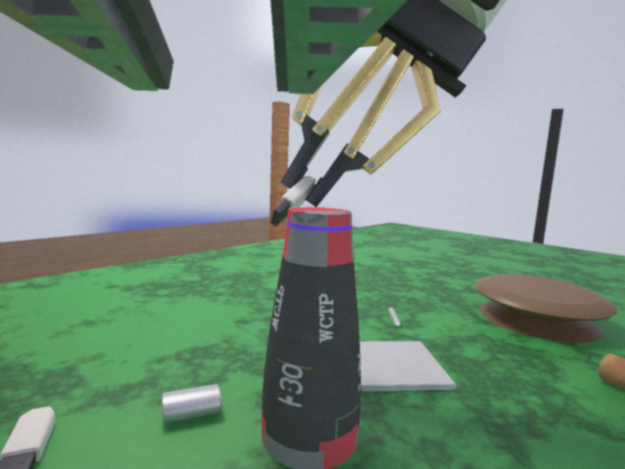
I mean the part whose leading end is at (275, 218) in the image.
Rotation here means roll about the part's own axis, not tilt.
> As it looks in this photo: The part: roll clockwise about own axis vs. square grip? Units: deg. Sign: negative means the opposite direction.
-10
